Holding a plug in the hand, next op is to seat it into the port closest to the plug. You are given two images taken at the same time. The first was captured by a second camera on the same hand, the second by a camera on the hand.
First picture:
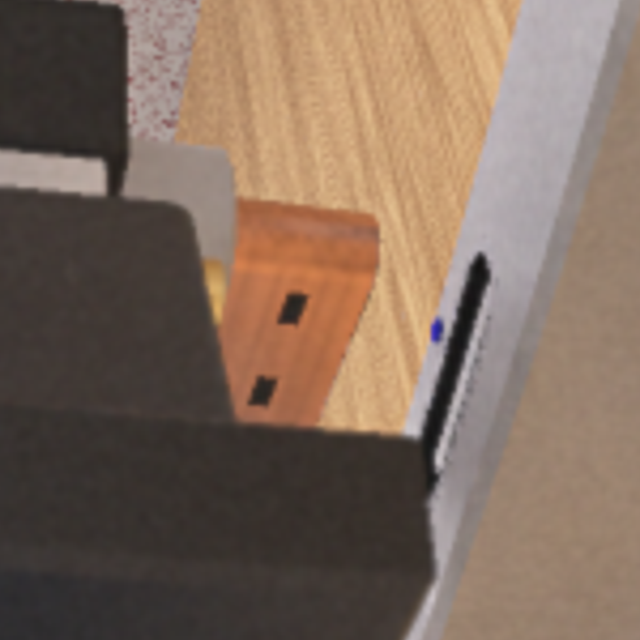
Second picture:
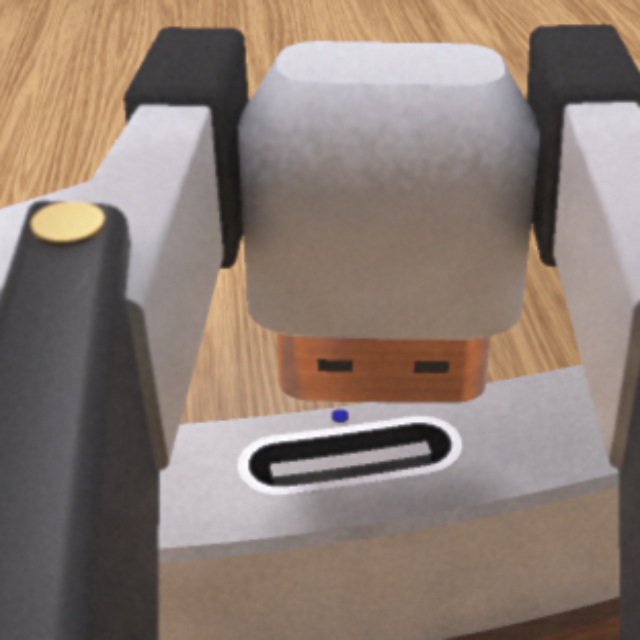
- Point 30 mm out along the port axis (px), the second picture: (344, 232)
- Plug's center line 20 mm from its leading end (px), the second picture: (386, 228)
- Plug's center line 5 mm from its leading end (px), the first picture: (278, 318)

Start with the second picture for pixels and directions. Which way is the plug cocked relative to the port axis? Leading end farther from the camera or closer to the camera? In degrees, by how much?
0.2° closer

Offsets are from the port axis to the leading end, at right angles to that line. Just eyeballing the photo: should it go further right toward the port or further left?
It should go further left.

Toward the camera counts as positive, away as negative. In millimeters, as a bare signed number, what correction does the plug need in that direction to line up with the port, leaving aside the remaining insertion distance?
1
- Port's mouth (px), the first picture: (453, 380)
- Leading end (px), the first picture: (342, 325)
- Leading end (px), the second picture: (382, 384)
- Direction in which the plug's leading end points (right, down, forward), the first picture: [0.99, 0.12, 0.11]
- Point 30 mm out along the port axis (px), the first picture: (63, 347)

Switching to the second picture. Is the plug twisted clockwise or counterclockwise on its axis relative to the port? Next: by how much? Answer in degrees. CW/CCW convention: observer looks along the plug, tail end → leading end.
12.7° clockwise
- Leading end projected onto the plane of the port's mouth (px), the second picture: (382, 445)
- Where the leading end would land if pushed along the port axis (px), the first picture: (462, 335)
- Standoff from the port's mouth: 9 mm
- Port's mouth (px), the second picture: (350, 455)

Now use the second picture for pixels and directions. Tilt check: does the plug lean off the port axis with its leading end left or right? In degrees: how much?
1.5° left

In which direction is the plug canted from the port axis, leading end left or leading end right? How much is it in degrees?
1.5° left
